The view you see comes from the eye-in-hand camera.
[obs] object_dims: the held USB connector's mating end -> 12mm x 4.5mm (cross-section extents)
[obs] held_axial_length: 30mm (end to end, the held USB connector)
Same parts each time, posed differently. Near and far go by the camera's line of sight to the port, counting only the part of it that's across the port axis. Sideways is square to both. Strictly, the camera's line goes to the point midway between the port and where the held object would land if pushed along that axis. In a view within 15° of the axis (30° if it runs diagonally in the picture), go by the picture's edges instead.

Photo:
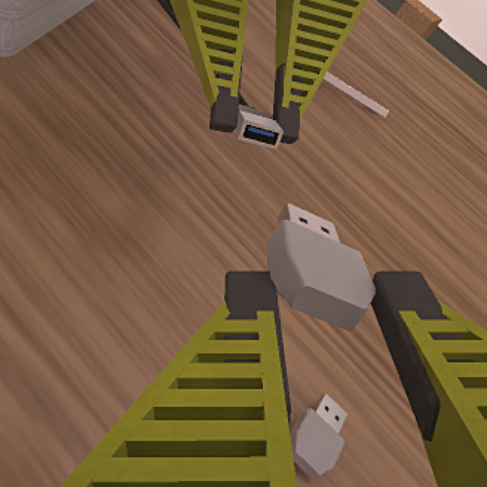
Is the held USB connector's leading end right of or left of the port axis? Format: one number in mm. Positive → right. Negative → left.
-1.8

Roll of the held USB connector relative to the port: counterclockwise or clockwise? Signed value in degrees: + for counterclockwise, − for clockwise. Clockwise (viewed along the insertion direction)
-8

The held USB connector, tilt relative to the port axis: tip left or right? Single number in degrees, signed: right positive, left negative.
8
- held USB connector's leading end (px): (305, 220)
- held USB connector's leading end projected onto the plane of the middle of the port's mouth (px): (252, 130)

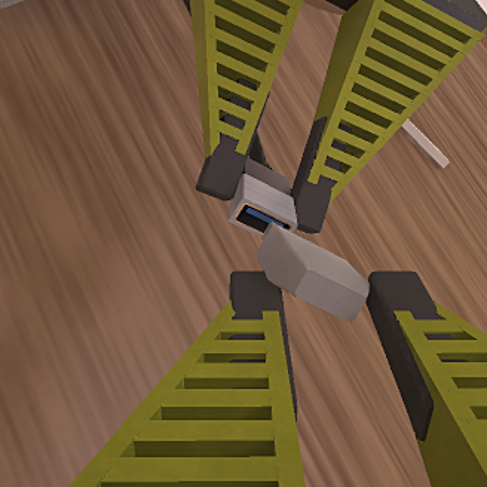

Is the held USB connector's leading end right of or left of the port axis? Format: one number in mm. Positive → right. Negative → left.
5.3

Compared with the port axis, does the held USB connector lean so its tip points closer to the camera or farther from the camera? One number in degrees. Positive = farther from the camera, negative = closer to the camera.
15

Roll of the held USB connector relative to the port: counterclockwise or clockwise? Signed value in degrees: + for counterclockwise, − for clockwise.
-1

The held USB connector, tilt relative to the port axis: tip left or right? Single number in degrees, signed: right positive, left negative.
-10
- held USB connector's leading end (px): (288, 240)
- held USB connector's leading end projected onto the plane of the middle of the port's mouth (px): (286, 229)

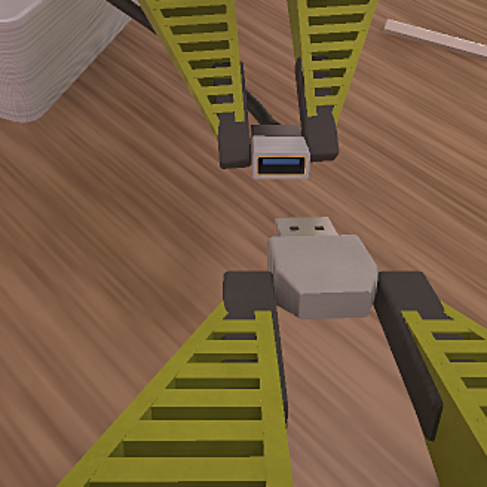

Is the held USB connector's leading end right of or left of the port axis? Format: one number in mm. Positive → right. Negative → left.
1.4

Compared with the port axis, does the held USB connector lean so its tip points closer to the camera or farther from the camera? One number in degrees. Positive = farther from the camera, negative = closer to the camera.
3

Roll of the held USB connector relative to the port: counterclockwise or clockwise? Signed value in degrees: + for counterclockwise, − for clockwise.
0

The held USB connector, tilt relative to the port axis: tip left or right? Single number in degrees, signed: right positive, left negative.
-4
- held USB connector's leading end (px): (301, 226)
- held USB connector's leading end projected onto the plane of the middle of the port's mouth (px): (290, 183)

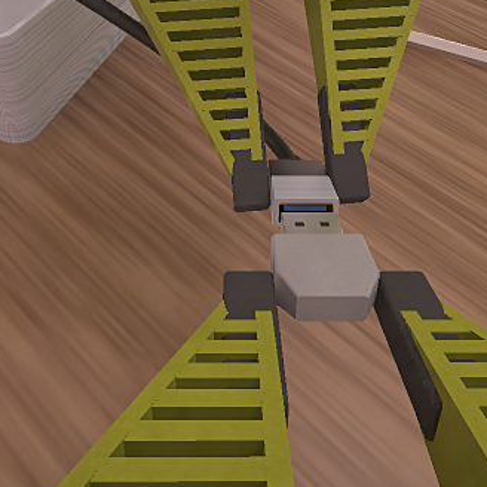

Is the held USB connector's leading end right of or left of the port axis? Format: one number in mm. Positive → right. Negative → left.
0.0

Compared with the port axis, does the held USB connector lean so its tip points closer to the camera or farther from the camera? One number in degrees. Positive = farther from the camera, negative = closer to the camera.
0

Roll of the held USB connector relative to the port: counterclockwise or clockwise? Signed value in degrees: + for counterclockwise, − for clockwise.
0

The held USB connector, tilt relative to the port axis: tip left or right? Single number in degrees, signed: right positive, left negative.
0
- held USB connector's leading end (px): (307, 220)
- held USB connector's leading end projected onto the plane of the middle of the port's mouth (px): (305, 213)

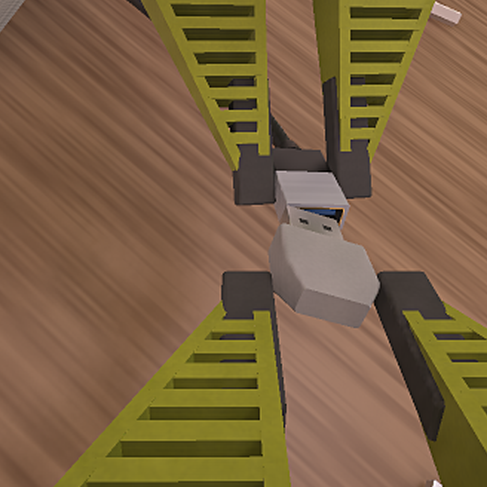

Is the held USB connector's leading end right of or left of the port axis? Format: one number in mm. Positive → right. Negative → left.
-1.8

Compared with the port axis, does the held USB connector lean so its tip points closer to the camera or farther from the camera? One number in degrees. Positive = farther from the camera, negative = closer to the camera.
13

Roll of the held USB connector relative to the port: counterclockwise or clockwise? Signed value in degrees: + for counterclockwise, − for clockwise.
-12

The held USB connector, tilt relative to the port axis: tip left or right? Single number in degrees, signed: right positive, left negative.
3
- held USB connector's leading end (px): (308, 220)
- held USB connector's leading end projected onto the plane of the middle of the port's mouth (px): (306, 216)

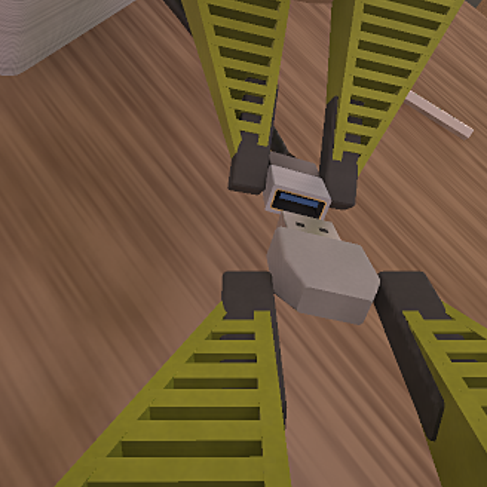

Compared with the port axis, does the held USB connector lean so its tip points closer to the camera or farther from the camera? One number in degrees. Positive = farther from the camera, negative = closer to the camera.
1

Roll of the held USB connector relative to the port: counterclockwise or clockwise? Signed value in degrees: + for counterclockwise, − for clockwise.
1

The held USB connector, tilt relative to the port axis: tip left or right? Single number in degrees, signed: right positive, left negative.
-2
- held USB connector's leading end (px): (304, 224)
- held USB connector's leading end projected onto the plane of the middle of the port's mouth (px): (298, 204)
